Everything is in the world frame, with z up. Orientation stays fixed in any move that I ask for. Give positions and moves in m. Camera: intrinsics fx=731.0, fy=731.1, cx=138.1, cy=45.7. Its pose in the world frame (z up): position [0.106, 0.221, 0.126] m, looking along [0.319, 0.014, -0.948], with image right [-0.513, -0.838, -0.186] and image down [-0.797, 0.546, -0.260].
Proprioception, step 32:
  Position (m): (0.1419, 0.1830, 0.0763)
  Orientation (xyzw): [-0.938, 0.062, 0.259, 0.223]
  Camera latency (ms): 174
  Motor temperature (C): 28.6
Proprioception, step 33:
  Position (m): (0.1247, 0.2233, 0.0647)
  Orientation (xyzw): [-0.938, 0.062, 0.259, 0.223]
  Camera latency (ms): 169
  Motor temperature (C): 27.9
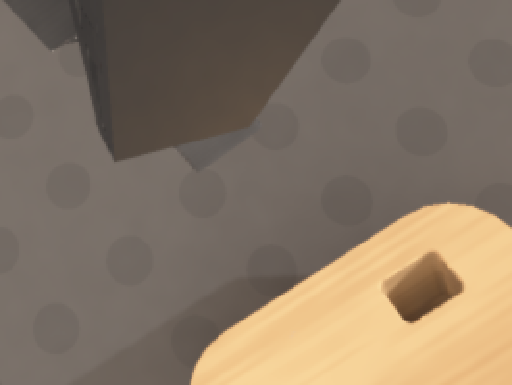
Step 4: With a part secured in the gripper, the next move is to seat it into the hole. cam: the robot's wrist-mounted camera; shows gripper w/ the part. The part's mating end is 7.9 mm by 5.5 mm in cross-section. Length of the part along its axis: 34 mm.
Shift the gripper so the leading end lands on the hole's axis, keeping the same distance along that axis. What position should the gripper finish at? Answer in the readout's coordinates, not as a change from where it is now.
(0.1186, 0.2120, 0.0681)

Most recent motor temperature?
27.9 C

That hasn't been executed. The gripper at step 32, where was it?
(0.1419, 0.1830, 0.0763)
